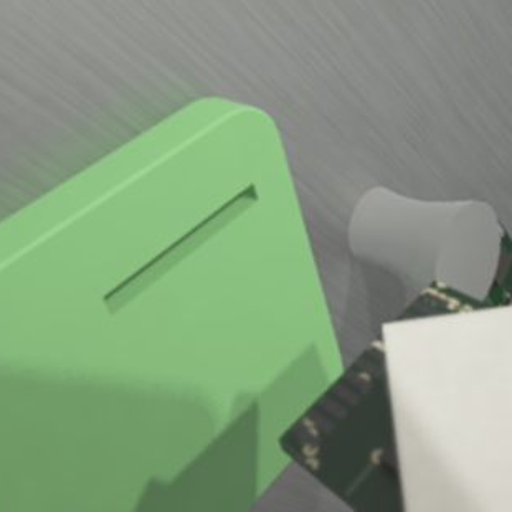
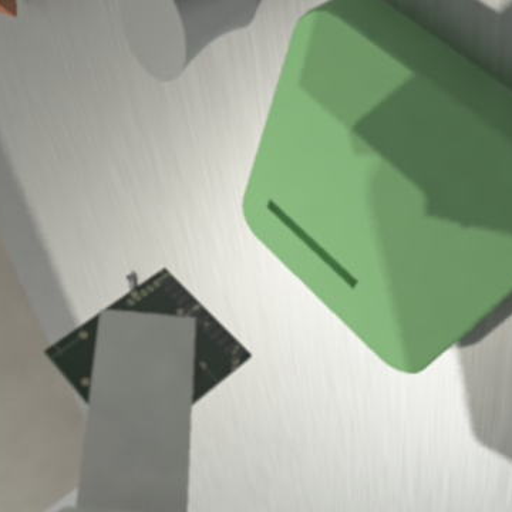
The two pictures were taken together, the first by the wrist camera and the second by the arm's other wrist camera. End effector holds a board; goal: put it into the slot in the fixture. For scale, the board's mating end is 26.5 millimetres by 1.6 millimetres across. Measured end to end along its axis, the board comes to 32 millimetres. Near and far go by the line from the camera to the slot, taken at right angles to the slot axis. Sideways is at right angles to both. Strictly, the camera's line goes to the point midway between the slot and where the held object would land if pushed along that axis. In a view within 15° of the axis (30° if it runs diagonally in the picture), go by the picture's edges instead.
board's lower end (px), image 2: [206, 310]
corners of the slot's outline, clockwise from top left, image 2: [269, 198], [358, 281], [353, 289], [266, 207]
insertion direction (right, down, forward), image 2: [0.79, -0.51, 0.33]
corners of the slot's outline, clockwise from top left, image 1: [102, 297], [253, 182], [258, 200], [110, 316]
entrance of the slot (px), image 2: [310, 242]
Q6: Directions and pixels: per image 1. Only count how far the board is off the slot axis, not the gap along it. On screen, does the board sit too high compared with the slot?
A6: No
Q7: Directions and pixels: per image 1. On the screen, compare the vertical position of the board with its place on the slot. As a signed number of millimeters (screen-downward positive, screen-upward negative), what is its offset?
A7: +1.8 mm
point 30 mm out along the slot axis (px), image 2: [211, 310]
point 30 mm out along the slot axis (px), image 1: [347, 328]
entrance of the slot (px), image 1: [187, 244]
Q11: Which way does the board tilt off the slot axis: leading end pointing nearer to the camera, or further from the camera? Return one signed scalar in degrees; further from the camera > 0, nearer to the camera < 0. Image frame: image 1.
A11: 2
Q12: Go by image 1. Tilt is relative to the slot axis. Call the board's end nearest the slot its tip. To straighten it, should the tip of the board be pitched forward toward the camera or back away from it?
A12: The tip should be pitched forward toward the camera.
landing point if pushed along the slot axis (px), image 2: [315, 237]
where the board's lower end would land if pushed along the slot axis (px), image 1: [189, 260]
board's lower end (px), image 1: [363, 356]
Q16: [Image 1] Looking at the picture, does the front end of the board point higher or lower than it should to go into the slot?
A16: higher
